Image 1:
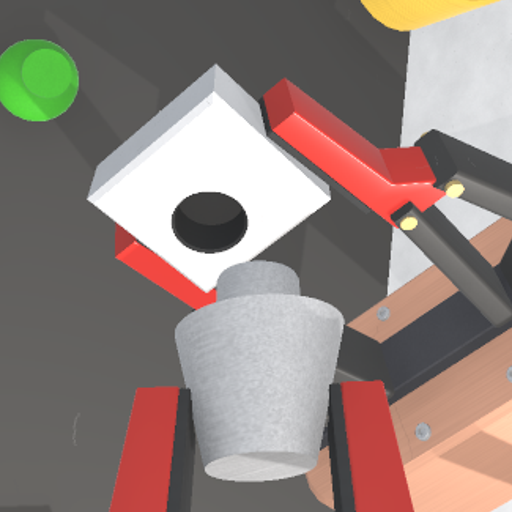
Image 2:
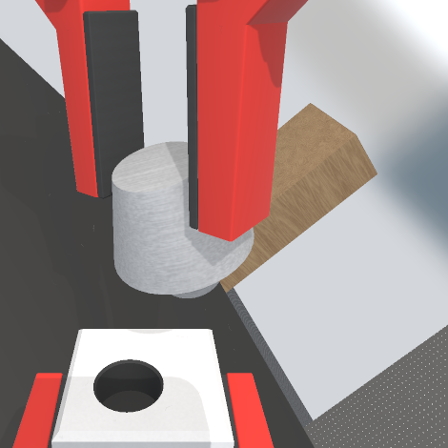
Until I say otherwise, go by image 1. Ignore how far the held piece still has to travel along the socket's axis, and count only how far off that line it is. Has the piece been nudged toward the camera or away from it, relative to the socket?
Toward it
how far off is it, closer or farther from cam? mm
closer, 11.9 mm
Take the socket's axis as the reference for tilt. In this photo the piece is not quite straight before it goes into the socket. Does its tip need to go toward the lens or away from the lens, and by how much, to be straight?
Away from the lens, 23°
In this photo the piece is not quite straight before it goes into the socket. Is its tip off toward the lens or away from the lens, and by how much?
Toward the lens, 23°
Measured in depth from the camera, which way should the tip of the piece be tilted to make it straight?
Away from the camera
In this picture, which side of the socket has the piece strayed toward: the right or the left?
It has strayed toward the right.
